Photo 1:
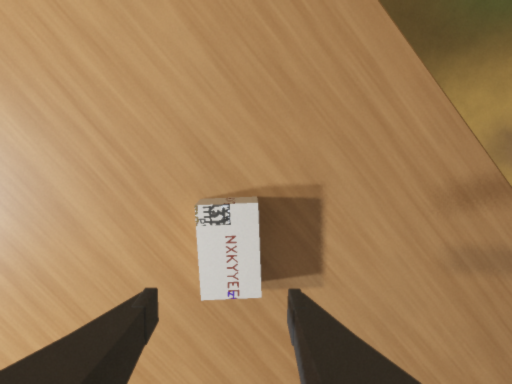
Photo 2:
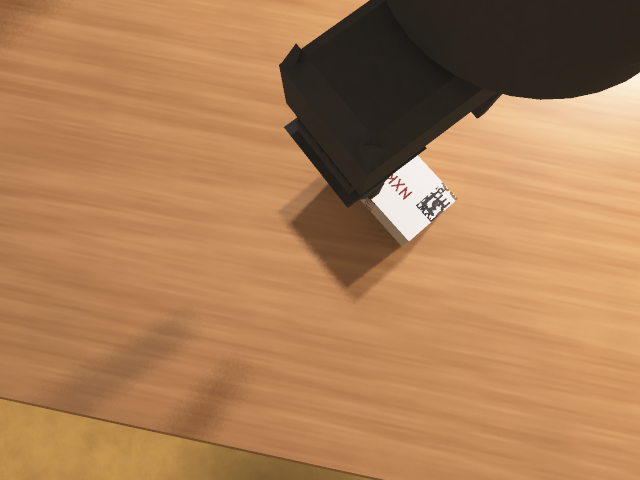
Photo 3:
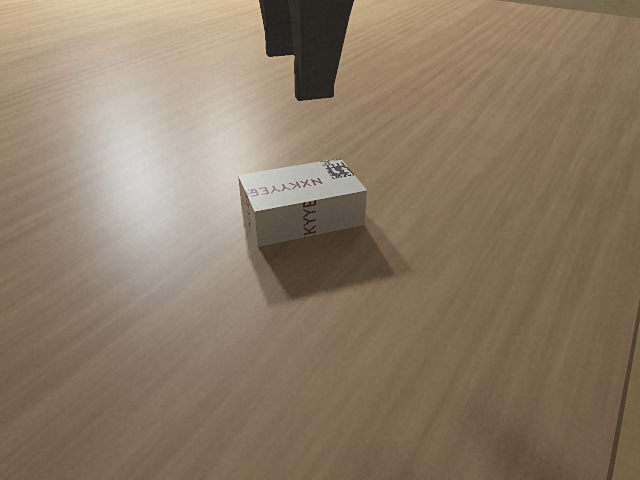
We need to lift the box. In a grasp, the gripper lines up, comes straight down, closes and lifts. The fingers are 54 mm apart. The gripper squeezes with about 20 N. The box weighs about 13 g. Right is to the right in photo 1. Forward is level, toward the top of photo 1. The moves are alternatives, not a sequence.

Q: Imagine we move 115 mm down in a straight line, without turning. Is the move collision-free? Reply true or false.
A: false

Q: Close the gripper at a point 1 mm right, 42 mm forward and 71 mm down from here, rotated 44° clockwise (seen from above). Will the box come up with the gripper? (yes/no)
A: no

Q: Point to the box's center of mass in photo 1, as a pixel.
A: [230, 246]

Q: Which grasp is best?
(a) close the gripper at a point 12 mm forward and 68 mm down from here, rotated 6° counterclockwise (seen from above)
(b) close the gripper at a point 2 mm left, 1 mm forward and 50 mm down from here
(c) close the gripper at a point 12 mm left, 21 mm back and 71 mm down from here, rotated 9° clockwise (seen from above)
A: (a)

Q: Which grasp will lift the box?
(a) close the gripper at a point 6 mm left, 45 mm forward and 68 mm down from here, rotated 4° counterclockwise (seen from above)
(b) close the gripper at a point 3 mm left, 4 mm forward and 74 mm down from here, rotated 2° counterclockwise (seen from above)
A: (b)

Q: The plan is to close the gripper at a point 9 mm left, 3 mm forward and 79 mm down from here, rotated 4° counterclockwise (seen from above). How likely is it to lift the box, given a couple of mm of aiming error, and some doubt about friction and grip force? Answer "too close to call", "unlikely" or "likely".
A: too close to call

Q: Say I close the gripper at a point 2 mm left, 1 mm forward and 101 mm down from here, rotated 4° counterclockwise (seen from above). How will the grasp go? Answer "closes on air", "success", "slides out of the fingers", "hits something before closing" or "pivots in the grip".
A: hits something before closing
